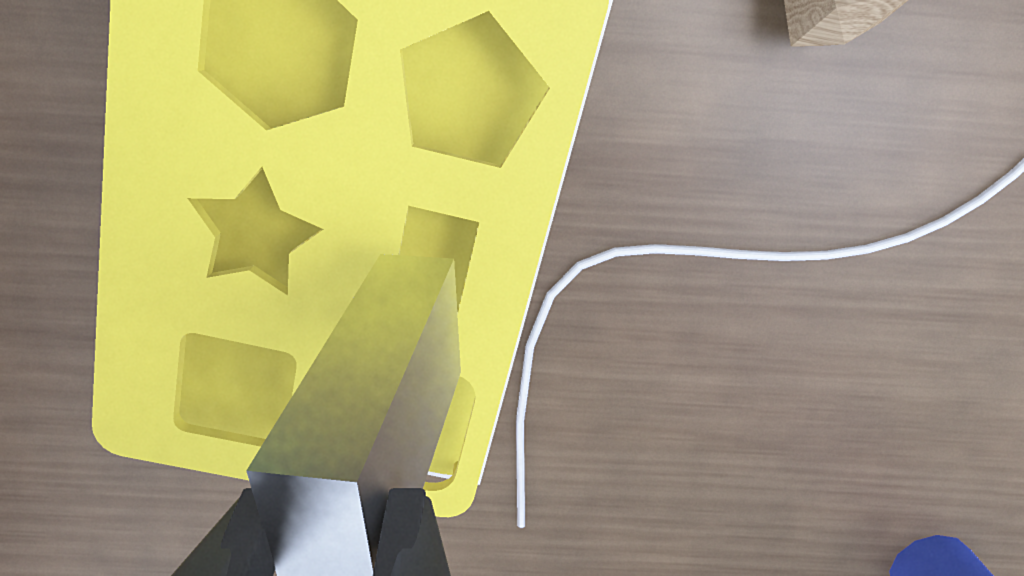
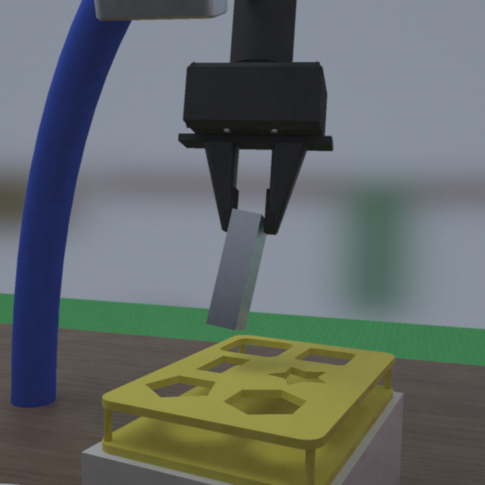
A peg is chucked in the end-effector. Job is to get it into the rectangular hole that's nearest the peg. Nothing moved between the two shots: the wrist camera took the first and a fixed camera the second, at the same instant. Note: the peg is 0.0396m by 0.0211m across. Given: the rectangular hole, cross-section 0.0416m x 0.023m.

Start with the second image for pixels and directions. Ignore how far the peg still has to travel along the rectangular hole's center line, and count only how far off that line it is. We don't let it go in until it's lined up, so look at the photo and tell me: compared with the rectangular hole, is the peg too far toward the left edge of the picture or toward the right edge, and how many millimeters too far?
Toward the right edge, 1.1 mm
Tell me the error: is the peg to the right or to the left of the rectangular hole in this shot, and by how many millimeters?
To the right, 1.1 millimeters
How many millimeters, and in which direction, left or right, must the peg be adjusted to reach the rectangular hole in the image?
1.1 mm, left
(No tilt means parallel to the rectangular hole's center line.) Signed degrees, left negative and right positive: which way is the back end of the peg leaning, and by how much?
+12°
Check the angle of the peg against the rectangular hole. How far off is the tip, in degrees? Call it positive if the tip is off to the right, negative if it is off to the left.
-12°
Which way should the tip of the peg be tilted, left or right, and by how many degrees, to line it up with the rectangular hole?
Right, 12 degrees
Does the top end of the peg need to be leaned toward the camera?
Yes
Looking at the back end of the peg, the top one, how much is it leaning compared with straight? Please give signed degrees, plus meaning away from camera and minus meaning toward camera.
+9°
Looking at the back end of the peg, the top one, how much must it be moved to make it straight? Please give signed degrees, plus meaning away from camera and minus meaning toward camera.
-9°
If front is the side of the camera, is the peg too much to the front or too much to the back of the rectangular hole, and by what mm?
Too much to the back, 3.4 mm.
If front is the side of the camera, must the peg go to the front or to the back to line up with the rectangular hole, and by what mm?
To the front, 3.4 mm.
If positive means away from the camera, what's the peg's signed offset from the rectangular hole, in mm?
+3.4 mm
